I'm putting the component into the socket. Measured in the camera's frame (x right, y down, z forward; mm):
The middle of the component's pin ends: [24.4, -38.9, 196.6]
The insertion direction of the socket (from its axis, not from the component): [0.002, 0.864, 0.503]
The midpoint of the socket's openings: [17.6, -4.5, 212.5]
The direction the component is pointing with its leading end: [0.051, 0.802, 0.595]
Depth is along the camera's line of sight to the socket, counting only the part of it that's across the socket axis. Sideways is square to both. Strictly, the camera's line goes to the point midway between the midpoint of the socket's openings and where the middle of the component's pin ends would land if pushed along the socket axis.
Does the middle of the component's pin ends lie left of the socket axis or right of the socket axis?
Right

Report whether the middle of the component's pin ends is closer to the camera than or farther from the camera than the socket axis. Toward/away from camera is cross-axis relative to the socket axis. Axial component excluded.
Farther

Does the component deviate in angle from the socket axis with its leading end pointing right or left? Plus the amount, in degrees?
Right, 2°

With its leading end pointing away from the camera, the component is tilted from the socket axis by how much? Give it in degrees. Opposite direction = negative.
7
